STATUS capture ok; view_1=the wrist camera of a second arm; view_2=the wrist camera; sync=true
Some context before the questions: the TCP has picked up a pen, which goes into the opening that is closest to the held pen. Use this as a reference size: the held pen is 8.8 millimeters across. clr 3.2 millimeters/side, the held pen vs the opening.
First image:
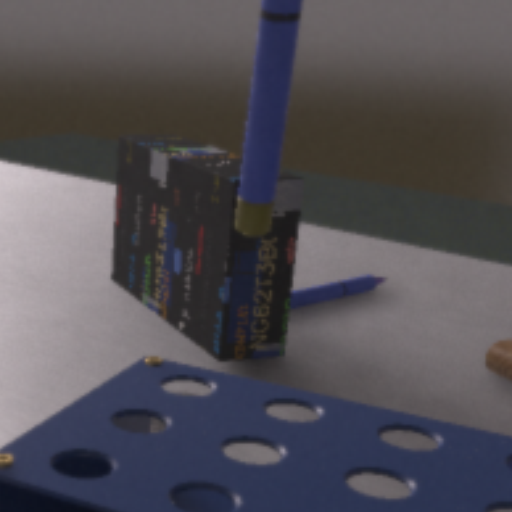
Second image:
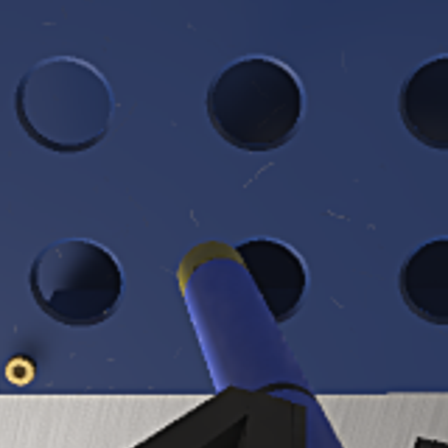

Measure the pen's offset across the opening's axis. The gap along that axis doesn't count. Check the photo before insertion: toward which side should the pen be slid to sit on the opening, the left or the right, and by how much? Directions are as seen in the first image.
The right, 5.7 mm

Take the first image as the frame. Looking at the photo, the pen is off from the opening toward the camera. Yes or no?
No

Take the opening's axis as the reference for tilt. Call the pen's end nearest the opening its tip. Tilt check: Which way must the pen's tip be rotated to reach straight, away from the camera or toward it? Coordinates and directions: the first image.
The tip must be rotated 15° toward the camera.

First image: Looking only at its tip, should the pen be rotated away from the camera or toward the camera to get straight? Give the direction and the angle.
Toward the camera, 15°

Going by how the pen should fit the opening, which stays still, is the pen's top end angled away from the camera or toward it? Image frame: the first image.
The top end is angled 15 degrees toward the camera.

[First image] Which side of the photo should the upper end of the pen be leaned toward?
The left.
